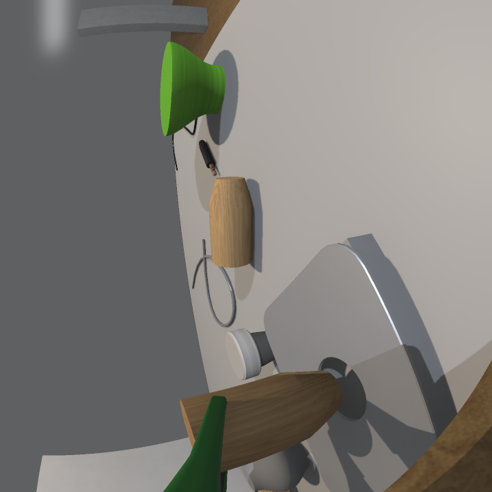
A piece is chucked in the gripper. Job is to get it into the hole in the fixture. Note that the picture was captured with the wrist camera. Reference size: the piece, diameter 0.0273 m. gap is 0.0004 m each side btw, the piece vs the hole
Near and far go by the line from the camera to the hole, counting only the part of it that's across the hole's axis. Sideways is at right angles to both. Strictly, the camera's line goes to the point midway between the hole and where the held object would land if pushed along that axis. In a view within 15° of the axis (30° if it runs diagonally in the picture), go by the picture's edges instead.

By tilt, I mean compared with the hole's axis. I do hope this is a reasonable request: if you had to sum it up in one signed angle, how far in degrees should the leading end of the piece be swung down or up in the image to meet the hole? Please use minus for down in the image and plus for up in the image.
+2°
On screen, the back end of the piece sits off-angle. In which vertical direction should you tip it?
Down
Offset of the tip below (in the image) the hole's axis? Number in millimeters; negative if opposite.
-2.2
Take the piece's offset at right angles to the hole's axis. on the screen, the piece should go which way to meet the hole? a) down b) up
a
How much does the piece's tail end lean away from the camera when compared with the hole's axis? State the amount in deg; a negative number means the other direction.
-4
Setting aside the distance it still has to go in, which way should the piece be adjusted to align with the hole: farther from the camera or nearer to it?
Nearer
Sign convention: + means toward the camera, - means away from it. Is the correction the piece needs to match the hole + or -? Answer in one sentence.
The correction is +.
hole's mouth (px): [339, 390]
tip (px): [327, 390]
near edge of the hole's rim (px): [359, 379]
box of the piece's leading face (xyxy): [313, 370, 342, 410]
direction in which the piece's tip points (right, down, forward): [0.91, -0.08, 0.40]
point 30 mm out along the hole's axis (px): [269, 424]
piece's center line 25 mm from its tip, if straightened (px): [270, 417]
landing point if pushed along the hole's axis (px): [332, 388]
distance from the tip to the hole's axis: 5.0 mm
